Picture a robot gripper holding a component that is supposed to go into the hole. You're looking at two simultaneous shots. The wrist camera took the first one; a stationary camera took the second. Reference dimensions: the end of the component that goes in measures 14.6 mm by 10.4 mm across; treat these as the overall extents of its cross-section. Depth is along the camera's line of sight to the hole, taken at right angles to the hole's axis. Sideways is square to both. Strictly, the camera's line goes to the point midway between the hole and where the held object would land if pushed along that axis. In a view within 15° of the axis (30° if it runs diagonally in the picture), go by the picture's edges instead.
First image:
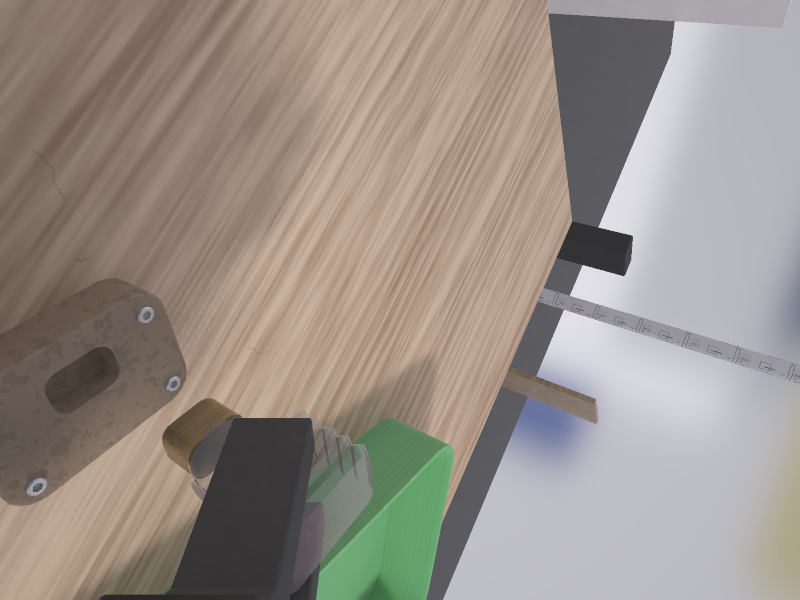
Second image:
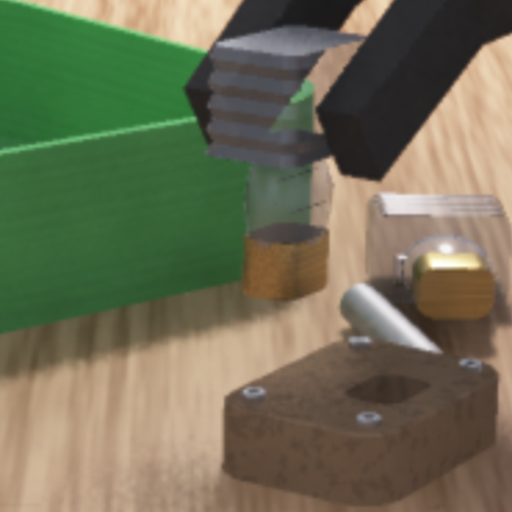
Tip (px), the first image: (191, 427)
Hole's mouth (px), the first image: (84, 379)
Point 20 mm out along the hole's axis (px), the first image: (143, 417)
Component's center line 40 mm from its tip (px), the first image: (326, 518)
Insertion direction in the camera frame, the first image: [-0.84, -0.30, 0.46]
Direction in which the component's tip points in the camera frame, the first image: [-0.82, -0.32, 0.47]
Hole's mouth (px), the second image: (387, 389)
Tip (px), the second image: (284, 289)
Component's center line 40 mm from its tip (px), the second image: (293, 47)
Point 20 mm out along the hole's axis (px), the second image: (391, 271)
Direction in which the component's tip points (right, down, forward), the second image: [-0.04, 0.98, 0.17]
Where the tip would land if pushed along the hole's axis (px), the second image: (282, 387)
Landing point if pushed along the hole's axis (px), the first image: (144, 399)
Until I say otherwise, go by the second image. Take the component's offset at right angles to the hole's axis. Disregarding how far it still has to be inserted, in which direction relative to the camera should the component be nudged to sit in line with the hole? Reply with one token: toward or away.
away
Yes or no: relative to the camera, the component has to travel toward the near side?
No
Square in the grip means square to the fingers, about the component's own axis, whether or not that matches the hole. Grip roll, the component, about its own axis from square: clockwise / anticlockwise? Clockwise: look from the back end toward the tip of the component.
Anticlockwise
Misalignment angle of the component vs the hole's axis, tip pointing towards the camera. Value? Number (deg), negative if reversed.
2
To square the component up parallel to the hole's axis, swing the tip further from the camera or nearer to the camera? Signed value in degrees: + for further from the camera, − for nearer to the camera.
2
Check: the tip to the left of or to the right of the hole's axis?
Left
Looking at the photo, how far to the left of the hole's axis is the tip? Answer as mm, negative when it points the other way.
17.4
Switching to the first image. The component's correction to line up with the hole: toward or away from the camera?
Toward
